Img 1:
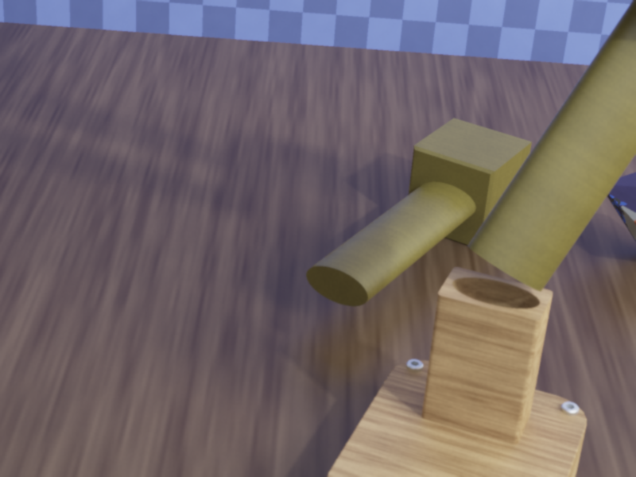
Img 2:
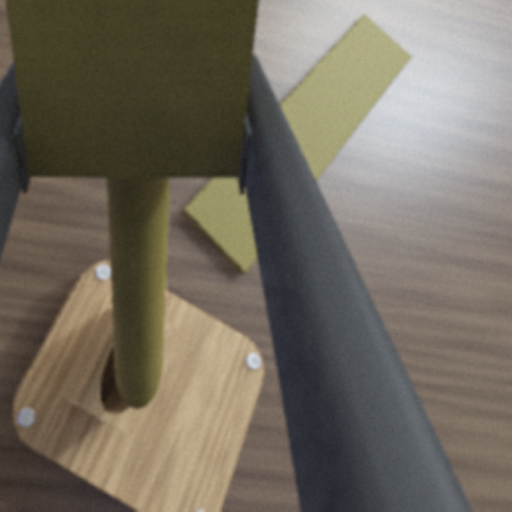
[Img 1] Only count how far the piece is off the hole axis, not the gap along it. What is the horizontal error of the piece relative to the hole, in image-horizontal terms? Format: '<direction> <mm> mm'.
right 1 mm
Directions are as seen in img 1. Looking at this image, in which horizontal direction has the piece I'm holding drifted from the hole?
To the right.
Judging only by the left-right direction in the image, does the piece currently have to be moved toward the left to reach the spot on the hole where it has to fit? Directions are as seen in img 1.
Yes
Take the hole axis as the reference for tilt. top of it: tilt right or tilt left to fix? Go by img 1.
left
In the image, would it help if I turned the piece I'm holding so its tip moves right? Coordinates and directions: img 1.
Yes
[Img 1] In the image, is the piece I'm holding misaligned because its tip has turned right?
No
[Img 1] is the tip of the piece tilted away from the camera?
no
